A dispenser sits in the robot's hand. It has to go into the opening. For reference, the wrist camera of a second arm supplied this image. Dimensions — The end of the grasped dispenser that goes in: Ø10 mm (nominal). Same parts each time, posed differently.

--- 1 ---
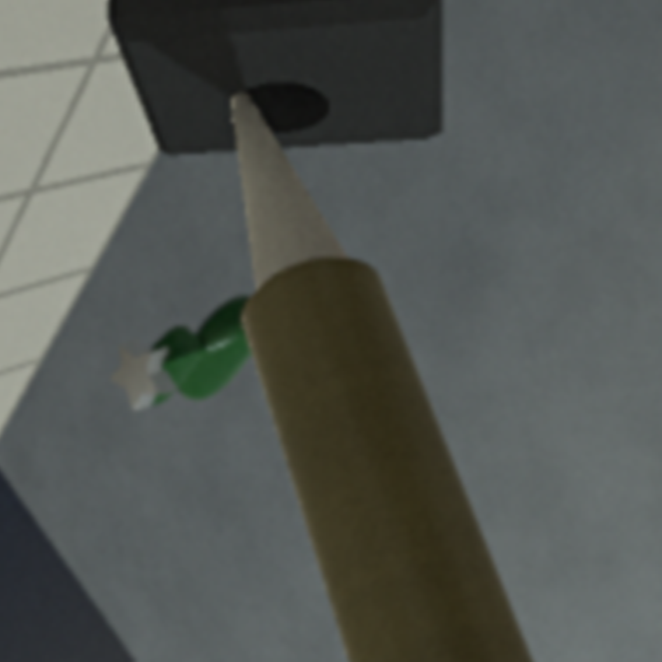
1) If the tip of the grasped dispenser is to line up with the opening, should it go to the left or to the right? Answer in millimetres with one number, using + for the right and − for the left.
4
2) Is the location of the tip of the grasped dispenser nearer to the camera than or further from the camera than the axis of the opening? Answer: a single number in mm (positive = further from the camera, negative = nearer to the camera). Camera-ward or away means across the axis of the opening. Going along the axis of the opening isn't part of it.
-2
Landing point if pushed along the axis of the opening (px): (240, 95)

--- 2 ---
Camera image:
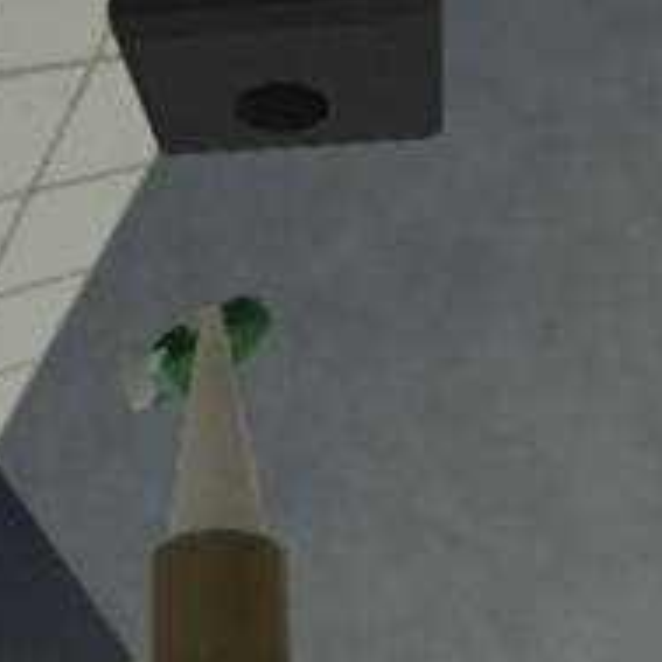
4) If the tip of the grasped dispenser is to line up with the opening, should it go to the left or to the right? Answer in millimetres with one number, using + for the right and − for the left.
7
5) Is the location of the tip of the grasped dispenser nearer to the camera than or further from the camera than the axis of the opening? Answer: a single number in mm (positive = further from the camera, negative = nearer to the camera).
8
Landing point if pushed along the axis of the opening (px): (216, 145)

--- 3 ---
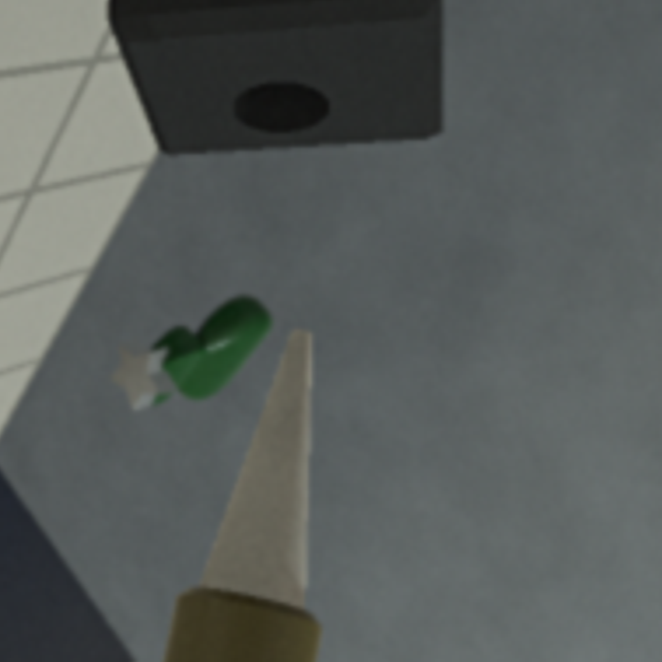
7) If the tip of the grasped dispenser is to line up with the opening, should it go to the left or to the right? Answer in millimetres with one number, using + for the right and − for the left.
-2
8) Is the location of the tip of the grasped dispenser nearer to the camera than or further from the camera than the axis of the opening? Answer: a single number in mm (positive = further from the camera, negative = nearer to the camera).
-3
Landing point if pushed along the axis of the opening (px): (301, 94)

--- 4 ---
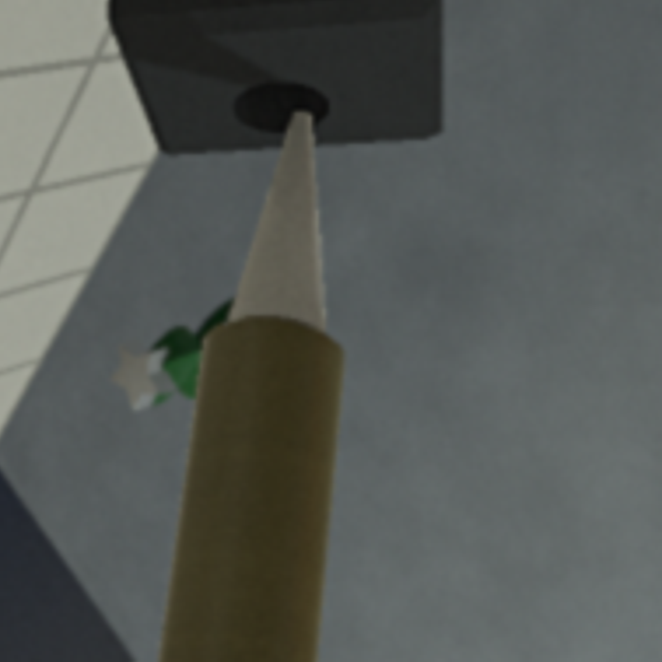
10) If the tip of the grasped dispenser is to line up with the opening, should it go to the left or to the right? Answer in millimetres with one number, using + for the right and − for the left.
-2
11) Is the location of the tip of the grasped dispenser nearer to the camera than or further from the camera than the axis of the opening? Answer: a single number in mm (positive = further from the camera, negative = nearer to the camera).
-2
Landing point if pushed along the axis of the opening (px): (301, 95)

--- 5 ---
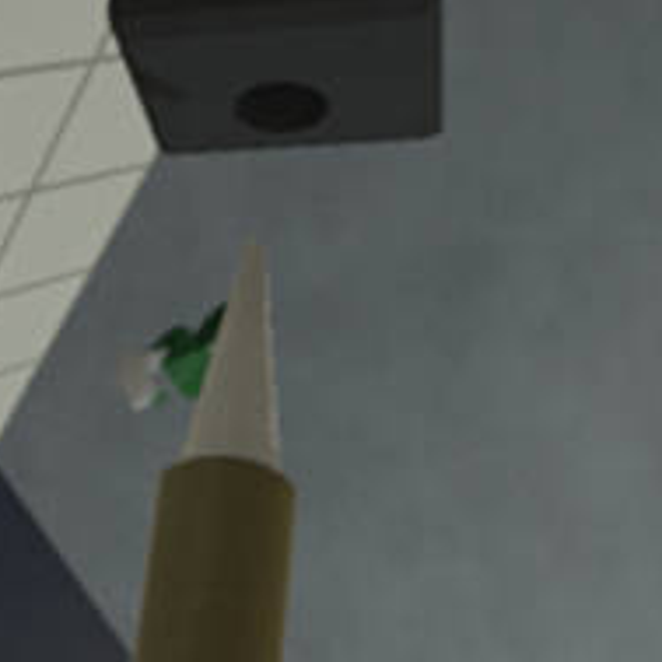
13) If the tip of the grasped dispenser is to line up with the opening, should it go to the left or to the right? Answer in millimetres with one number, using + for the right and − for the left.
3
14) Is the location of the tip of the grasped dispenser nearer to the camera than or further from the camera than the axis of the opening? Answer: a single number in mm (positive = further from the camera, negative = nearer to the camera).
3
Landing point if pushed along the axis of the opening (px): (257, 124)

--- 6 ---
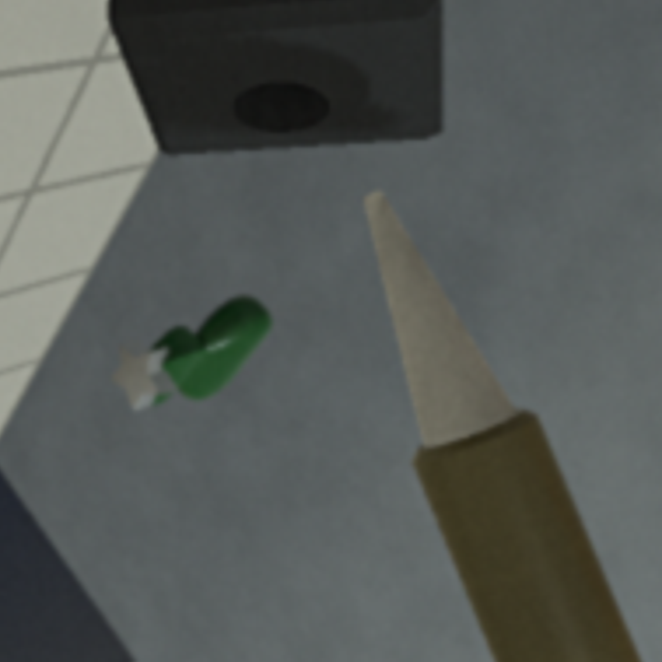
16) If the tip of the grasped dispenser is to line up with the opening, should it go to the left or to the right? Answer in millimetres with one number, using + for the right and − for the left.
-9
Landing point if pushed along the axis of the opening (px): (370, 109)

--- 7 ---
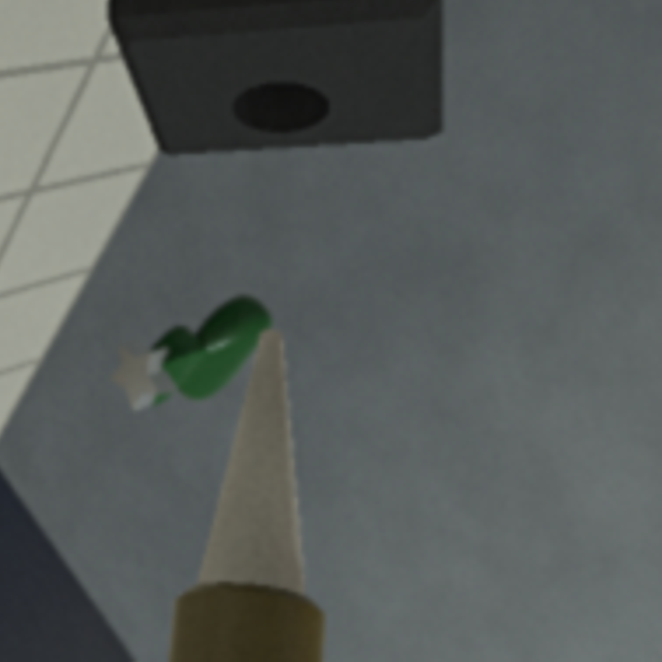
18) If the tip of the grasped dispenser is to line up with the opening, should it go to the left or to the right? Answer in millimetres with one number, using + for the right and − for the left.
1
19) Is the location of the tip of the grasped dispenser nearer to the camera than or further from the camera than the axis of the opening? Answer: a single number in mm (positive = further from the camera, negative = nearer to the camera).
-2
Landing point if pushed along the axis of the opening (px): (273, 100)

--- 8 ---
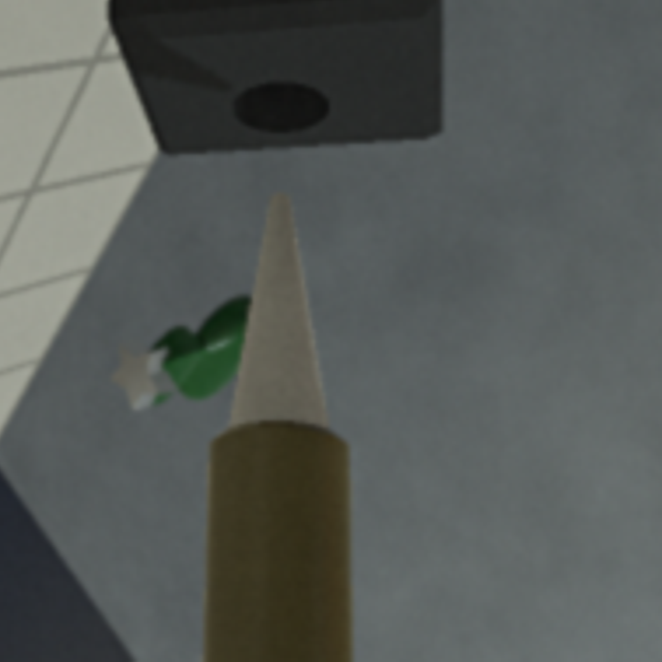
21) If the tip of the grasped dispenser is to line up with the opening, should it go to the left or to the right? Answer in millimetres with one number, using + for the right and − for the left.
0
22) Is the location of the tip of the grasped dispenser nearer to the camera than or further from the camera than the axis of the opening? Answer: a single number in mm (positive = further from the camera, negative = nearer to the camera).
0
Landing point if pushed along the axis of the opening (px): (280, 108)
